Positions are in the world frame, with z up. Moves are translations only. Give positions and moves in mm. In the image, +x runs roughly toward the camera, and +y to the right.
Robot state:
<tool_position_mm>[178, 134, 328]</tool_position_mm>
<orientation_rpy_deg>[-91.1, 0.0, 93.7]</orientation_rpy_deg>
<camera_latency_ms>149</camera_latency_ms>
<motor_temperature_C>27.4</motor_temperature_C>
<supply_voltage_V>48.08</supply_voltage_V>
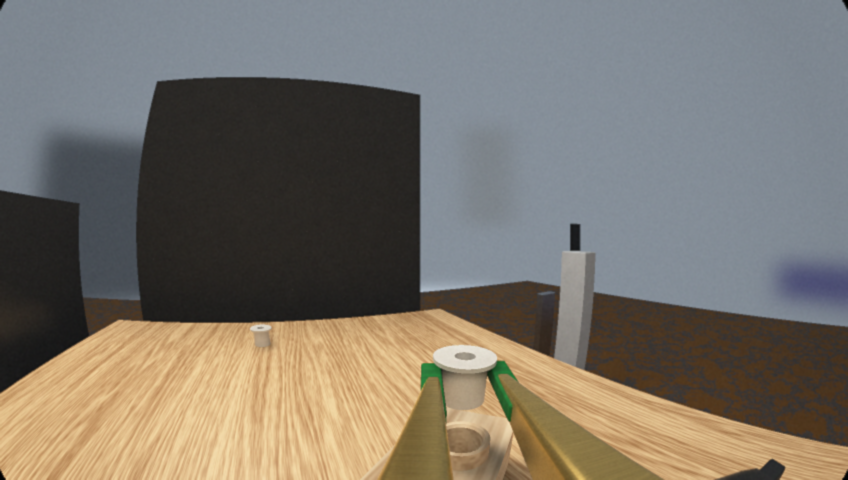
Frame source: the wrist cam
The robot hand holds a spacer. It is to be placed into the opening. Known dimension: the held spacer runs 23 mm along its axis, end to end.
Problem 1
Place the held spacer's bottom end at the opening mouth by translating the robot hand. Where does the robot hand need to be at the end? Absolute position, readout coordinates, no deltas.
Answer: [182, 134, 307]

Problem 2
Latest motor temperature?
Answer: 27.4 C
